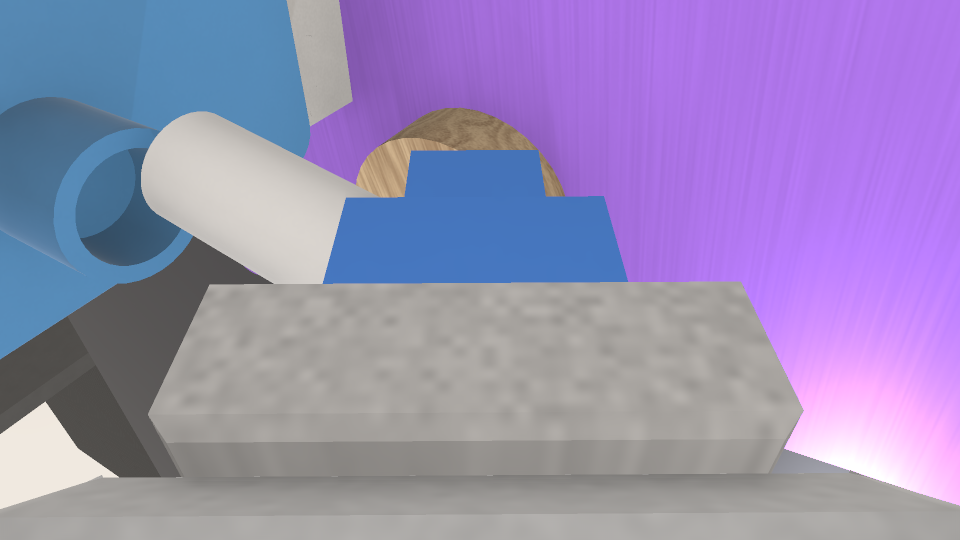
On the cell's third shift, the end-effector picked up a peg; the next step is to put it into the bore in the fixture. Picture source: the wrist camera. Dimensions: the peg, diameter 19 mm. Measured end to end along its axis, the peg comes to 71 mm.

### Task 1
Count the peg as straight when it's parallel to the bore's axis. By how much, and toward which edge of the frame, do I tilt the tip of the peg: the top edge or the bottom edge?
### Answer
6.0° toward the bottom edge
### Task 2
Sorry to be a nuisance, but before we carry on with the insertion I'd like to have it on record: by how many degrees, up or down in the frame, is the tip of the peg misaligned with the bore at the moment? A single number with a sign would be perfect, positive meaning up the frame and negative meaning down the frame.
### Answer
+6.0°
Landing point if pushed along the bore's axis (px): [176, 160]
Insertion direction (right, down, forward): [-0.86, -0.33, 0.39]
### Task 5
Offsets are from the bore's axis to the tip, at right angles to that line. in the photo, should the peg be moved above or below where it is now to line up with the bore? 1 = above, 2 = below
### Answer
2
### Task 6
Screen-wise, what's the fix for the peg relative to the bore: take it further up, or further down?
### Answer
Take it further down on the screen.
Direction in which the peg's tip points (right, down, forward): [-0.84, -0.44, 0.31]
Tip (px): [192, 166]
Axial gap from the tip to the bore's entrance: 4 mm
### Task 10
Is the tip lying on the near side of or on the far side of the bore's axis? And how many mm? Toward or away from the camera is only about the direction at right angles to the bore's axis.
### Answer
3 mm to the far side
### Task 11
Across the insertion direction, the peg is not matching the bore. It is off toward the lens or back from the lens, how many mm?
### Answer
Back from the lens, 3 mm.
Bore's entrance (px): [136, 208]
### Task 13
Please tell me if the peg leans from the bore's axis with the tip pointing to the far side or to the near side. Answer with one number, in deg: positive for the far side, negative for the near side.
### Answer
-5.4
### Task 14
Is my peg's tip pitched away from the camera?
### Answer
No.
